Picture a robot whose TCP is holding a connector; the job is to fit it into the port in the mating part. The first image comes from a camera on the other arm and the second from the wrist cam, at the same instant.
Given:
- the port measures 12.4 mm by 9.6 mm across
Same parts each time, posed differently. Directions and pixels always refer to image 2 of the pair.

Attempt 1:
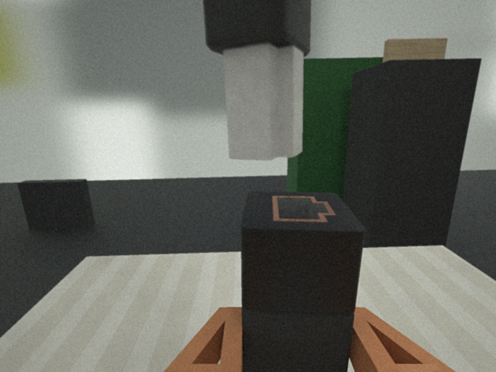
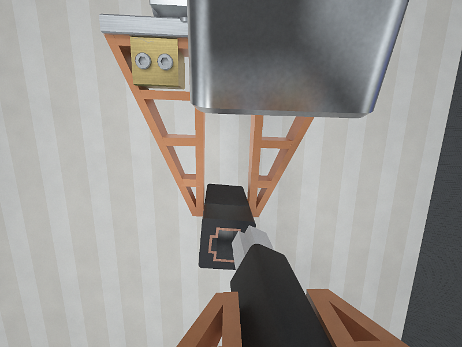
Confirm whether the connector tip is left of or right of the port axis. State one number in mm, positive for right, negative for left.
+8

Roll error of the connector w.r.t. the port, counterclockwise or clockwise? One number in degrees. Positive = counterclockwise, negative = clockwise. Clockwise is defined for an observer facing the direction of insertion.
-22

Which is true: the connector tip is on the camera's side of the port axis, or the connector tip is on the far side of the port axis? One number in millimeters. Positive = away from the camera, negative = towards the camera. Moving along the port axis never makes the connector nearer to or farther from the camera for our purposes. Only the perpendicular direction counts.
-6

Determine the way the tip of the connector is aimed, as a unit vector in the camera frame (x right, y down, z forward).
[-0.09, -0.25, 0.96]

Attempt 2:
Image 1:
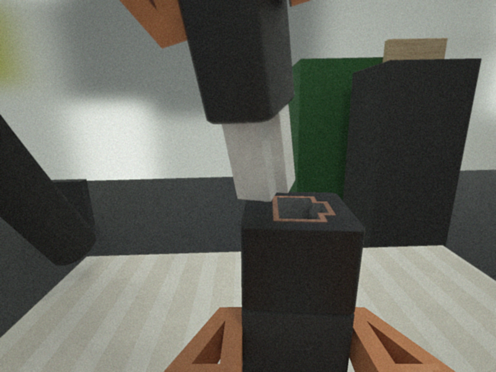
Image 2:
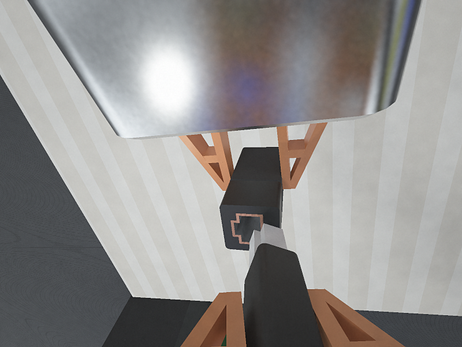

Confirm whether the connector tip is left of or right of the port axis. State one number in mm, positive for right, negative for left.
+6

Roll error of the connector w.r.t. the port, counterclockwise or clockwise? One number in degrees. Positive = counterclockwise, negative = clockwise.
-21

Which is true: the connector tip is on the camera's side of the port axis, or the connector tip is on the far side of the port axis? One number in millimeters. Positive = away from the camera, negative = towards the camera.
-1

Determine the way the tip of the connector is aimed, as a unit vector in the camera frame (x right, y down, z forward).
[0.08, -0.28, 0.96]

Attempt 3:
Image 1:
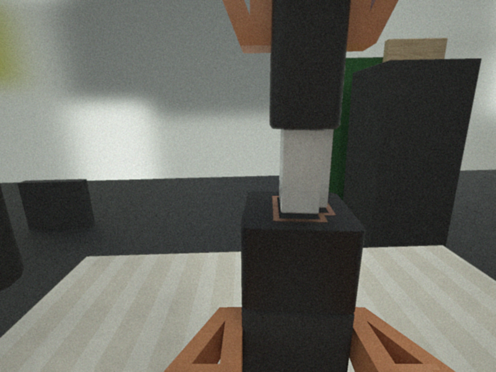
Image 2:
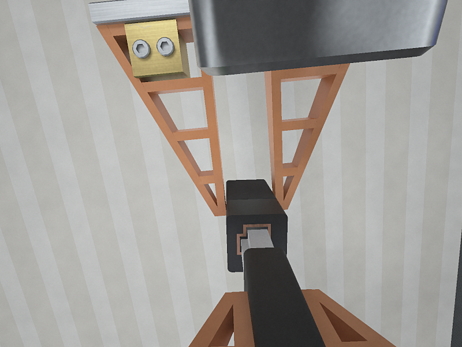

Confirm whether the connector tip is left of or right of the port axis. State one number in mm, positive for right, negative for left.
0

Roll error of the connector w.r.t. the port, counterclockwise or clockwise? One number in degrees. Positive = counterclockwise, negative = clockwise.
0

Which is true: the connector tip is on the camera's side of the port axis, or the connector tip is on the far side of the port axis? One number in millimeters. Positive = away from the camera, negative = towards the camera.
0

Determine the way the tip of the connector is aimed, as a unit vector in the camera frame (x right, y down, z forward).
[-0.02, -0.22, 0.98]

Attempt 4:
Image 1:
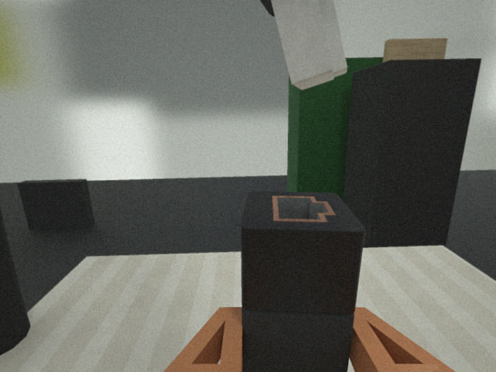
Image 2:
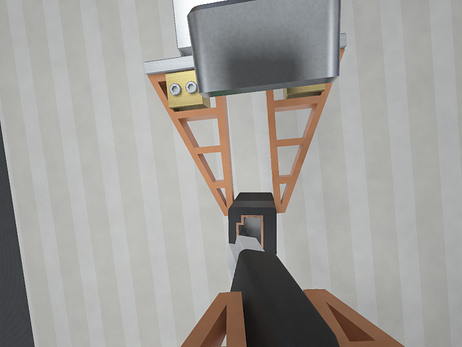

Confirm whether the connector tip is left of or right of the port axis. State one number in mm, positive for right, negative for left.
-2

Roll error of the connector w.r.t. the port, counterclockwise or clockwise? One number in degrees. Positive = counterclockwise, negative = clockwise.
-14

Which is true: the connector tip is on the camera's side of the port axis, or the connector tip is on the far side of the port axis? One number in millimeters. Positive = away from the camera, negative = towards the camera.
+1

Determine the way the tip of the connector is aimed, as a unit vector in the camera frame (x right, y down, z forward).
[-0.16, -0.13, 0.98]
